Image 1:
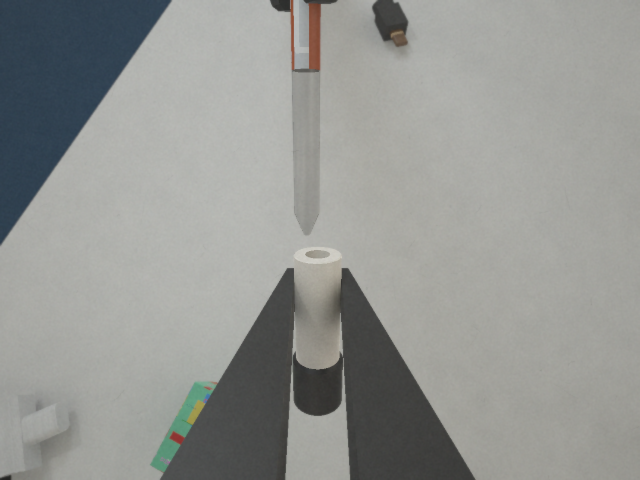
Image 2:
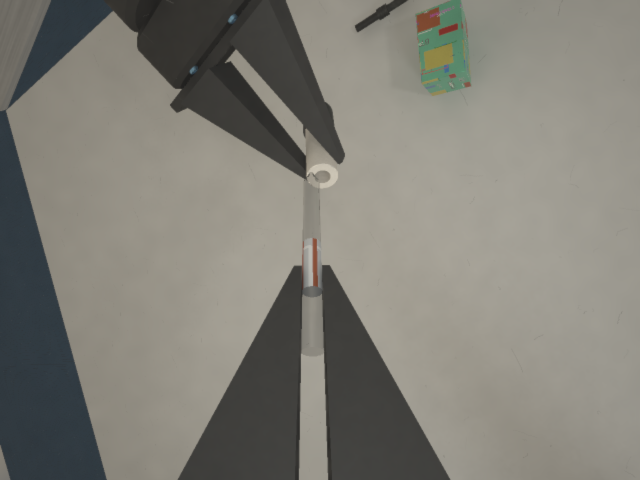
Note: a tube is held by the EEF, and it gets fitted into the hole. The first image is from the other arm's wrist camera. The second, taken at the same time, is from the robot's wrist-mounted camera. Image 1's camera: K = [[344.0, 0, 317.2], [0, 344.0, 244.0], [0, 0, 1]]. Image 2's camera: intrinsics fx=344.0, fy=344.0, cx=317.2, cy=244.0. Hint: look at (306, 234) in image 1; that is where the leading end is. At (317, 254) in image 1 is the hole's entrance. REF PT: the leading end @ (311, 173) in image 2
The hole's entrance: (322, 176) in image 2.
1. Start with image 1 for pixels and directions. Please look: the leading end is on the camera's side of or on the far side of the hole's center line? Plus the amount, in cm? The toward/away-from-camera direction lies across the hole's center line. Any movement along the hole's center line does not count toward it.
Camera's side, 1.3 cm
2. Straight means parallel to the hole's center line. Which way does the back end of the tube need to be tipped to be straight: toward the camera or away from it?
The back end needs to be tipped away from the camera.
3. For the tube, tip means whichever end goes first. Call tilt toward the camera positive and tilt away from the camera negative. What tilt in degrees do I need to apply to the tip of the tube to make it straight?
+1.8°
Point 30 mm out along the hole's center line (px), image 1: (317, 173)
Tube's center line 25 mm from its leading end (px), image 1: (306, 156)
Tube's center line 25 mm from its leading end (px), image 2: (311, 206)
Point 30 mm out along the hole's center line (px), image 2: (325, 214)
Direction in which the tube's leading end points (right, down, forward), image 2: [-0.02, -0.77, 0.64]
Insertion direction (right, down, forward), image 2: [-0.04, -0.78, 0.63]
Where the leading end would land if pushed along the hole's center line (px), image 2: (310, 159)
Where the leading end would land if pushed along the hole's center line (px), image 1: (307, 267)
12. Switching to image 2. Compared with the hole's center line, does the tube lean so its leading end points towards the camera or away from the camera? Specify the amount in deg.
Away, 1.1°
